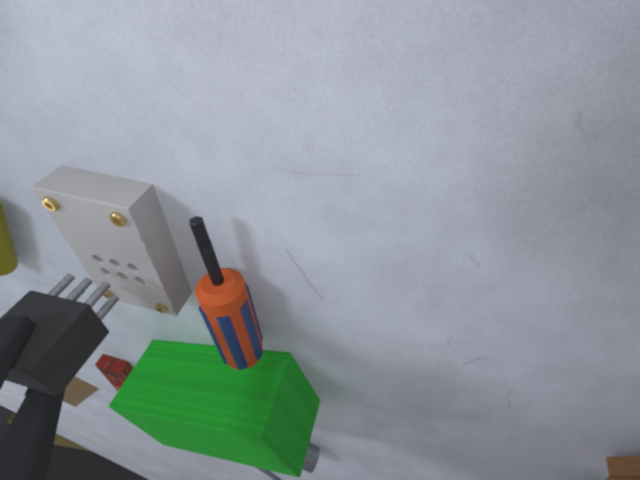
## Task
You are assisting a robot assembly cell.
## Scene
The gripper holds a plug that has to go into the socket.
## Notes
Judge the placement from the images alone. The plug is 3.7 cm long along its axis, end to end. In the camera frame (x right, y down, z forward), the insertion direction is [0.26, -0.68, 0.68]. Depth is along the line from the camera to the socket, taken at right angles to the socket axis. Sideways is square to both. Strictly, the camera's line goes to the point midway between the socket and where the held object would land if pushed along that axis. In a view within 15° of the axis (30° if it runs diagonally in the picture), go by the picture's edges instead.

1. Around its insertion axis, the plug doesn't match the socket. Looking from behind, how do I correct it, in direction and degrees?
Clockwise by 4°
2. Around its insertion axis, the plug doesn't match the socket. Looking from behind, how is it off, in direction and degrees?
Counter-clockwise by 4°
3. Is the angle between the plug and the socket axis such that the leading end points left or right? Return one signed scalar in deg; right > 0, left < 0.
1
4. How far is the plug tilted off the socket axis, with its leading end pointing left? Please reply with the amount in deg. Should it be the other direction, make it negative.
-1
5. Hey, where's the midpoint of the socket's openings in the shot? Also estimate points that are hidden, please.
(118, 270)
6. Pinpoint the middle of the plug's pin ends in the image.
(93, 286)
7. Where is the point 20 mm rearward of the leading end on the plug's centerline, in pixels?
(53, 330)
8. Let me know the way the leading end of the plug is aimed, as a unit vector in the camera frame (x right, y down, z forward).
[0.26, -0.67, 0.70]
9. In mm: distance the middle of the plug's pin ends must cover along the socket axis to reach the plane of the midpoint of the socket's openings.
10.0 mm
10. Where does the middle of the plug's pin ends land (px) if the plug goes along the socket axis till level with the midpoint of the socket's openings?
(110, 267)
